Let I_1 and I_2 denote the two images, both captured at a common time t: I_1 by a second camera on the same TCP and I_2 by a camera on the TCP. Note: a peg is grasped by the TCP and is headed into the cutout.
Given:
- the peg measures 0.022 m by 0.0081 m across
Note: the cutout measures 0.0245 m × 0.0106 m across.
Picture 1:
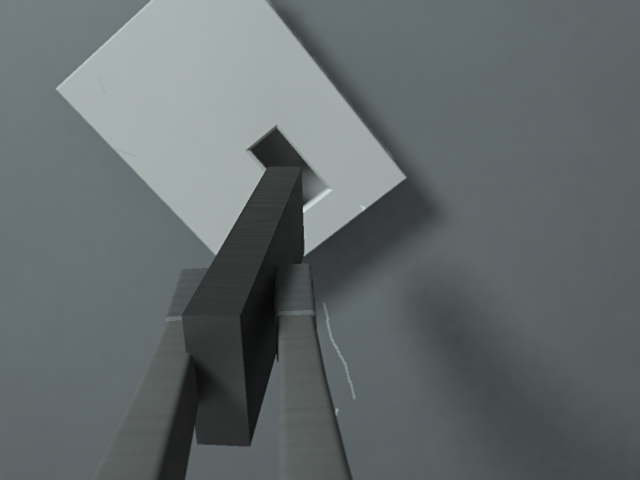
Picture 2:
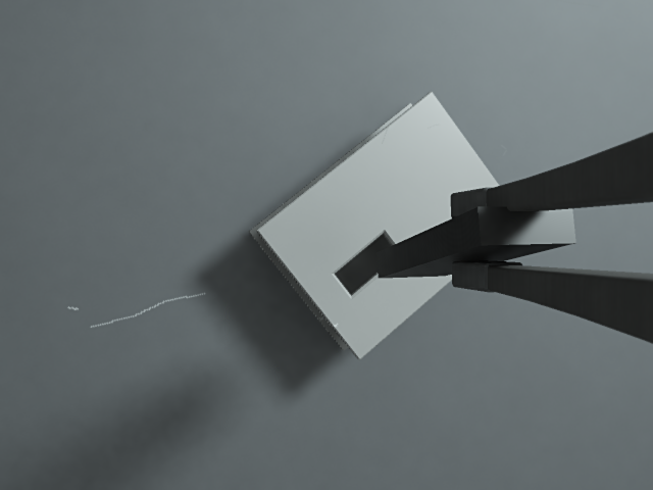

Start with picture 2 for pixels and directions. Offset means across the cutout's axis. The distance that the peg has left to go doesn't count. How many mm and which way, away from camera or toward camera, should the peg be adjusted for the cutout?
1.5 mm toward the camera.

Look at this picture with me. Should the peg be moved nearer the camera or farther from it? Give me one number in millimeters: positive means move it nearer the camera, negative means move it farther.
+1.5 mm

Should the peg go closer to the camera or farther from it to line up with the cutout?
Closer

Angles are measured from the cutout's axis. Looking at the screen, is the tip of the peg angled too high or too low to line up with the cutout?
Too low

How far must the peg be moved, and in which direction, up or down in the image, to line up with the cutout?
1.4 mm down

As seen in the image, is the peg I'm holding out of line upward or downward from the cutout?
upward

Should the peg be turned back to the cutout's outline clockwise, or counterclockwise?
counterclockwise
